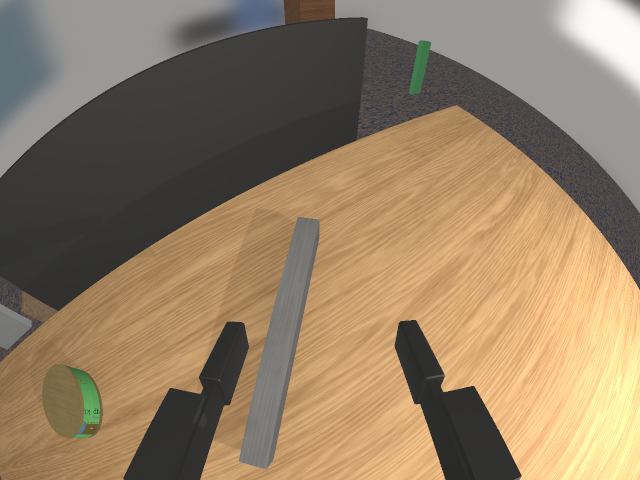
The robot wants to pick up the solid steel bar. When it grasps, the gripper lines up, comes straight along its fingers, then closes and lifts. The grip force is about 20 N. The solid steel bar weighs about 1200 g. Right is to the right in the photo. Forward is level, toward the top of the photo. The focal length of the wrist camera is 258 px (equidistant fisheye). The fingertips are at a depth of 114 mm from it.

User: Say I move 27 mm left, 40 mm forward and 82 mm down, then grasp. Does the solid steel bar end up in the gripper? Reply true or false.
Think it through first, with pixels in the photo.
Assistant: Open fingertips: (247, 306) and (332, 307)
Their height above the table: 35 mm
Way in: clear.
The fingers overlap it by 2 mm from their tips.
They meet a corner or a slope.
That's too steep for friction to hold.
Answer: false

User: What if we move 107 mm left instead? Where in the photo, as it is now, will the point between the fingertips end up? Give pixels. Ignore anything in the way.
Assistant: (132, 320)

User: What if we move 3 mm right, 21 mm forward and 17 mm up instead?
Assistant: (328, 283)
